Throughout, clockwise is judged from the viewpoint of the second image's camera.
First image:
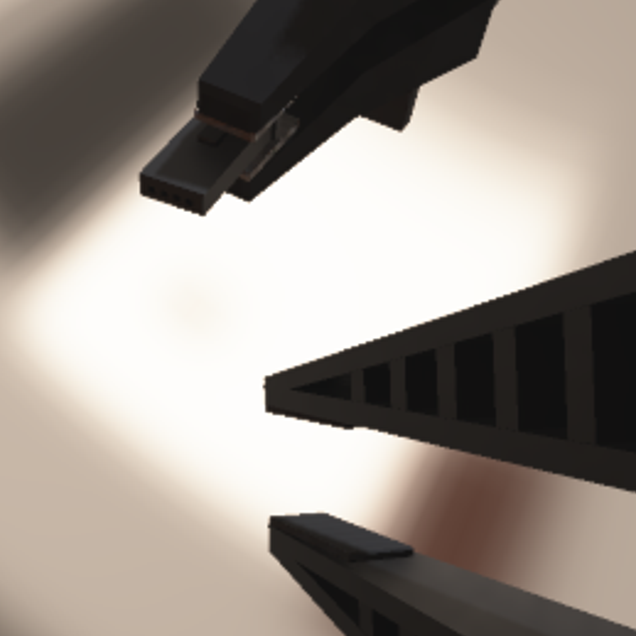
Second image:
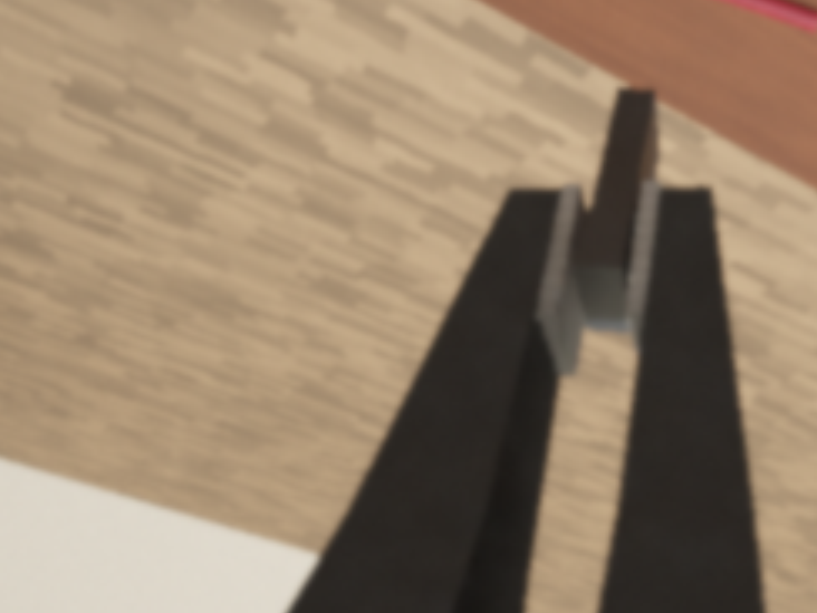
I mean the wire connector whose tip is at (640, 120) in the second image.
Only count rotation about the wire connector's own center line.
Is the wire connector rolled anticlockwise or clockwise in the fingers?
clockwise
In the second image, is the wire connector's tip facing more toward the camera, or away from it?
away
